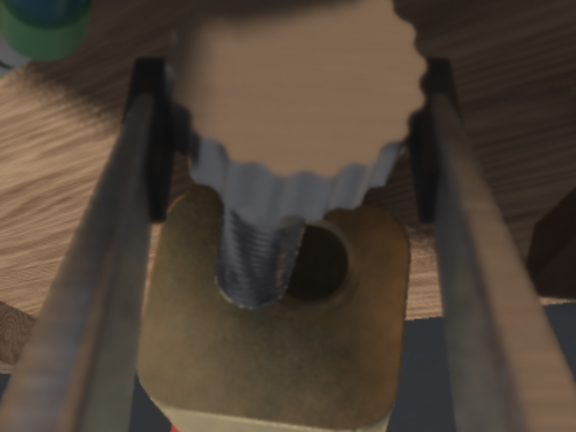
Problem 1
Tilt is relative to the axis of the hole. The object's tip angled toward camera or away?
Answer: toward
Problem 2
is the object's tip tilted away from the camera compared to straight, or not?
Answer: no
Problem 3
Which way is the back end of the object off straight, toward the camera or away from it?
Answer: Away from the camera, by 6°.
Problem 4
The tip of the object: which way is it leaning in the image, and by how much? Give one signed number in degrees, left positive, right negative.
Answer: 9°
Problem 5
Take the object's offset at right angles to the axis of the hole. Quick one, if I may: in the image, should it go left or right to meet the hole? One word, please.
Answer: right
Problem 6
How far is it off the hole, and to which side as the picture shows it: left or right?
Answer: 12.4 mm to the left
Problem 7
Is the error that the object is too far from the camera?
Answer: No
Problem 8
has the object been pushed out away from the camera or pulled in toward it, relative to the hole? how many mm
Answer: pulled in toward the camera, 2.3 mm
